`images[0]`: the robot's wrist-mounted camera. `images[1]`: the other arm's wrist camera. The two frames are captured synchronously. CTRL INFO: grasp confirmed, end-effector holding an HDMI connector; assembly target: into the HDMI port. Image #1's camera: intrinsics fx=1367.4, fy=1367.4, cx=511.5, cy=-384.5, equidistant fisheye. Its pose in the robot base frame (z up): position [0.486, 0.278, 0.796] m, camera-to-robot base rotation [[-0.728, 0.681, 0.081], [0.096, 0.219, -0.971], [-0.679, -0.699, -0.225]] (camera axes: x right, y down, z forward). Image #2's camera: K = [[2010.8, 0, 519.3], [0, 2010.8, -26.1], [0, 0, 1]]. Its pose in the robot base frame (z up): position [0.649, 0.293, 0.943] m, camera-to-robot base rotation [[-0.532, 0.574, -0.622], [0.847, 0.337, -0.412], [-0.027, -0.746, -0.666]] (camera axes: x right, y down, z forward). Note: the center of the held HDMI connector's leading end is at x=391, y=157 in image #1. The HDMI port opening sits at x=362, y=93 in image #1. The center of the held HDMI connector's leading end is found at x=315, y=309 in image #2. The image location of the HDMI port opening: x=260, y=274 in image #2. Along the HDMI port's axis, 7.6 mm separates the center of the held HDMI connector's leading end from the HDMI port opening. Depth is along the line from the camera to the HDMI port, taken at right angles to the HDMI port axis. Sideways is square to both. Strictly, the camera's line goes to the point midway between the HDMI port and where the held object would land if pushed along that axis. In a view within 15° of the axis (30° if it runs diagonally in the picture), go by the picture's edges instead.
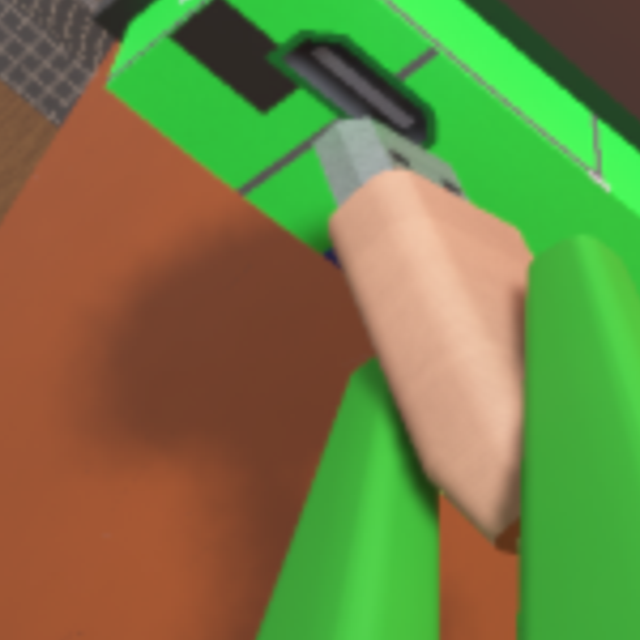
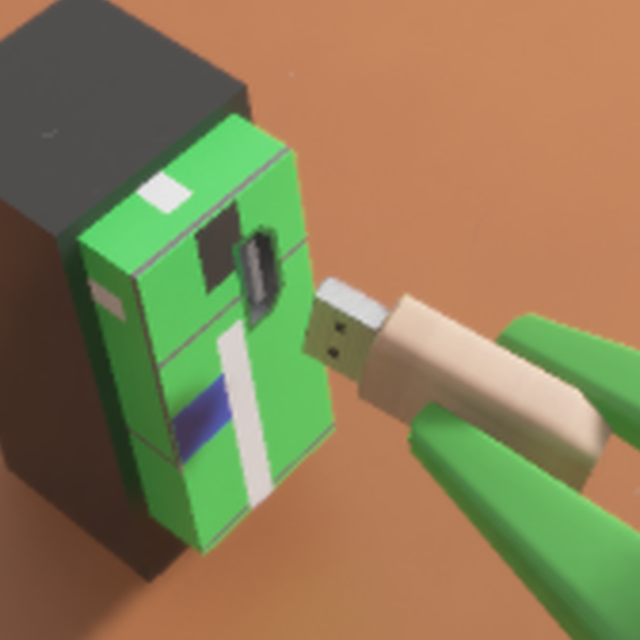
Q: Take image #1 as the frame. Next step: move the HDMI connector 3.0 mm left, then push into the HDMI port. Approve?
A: No. Swing the HDMI connector's tail end 21° left, pivoting on its leading end. Then make that move, and slide it straight in.
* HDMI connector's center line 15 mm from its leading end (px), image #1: x=450, y=283
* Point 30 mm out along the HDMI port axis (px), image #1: x=326, y=349
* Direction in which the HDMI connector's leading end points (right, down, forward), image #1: [-0.35, -0.32, 0.88]
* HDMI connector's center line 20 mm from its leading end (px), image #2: x=457, y=389
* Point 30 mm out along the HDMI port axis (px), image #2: x=444, y=397
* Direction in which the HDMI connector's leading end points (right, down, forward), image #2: [-0.88, -0.46, 0.15]
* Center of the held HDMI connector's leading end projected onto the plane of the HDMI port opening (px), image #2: x=271, y=280
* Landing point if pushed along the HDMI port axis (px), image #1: x=397, y=102
